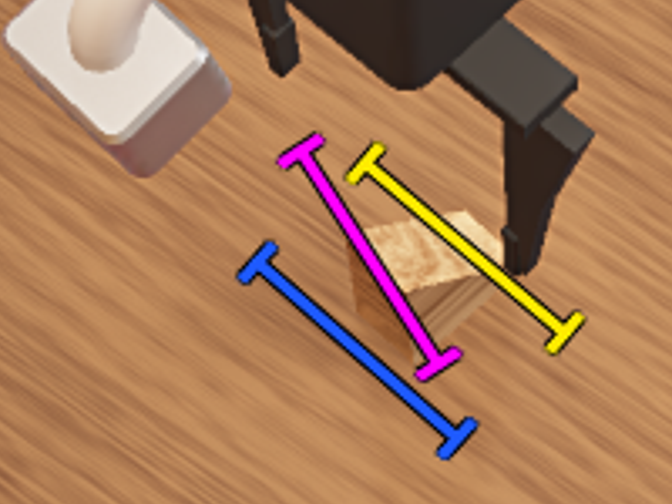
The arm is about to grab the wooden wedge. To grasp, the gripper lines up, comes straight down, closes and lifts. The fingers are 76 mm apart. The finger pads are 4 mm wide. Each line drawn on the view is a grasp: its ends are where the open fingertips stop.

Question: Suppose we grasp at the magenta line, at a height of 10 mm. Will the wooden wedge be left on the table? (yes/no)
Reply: no
